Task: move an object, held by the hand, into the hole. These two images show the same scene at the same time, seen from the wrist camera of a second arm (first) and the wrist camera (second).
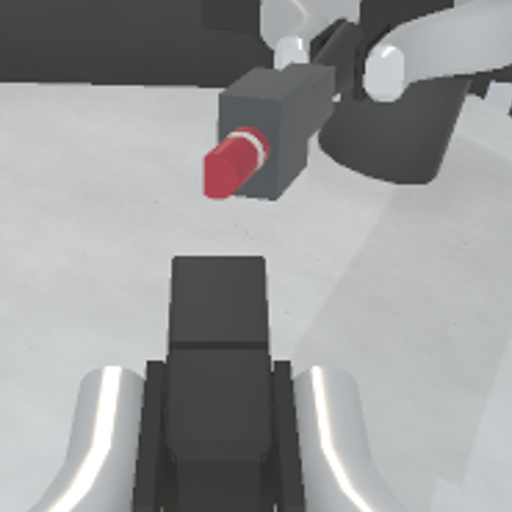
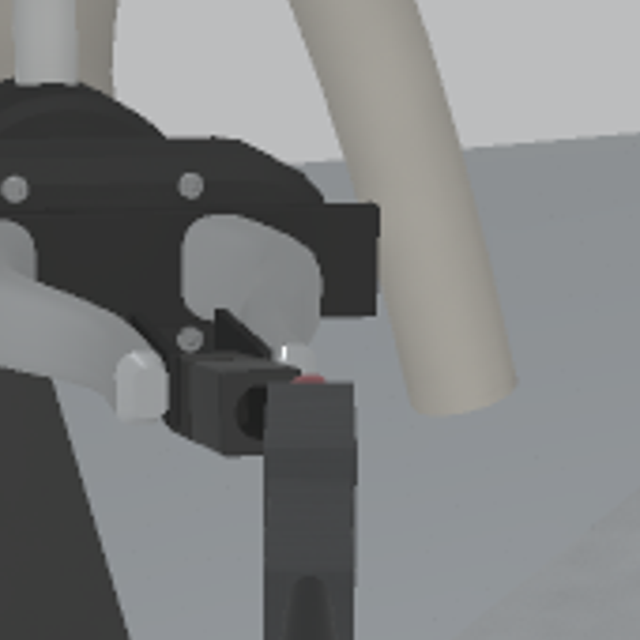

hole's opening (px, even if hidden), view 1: [218, 291]
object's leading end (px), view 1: [215, 177]
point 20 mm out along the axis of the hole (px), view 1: [218, 208]
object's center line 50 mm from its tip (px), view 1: [298, 100]
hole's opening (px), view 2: [261, 412]
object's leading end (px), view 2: [310, 398]
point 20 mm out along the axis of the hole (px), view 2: [303, 427]
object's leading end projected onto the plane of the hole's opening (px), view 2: [263, 384]
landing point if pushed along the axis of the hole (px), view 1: [215, 267]
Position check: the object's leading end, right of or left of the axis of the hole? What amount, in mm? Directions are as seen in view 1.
0 mm
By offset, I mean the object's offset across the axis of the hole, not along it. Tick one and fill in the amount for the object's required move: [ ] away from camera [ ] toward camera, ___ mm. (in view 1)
Away from camera, 4 mm
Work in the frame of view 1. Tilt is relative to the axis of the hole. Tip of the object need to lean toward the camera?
No
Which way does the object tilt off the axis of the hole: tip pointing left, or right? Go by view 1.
left
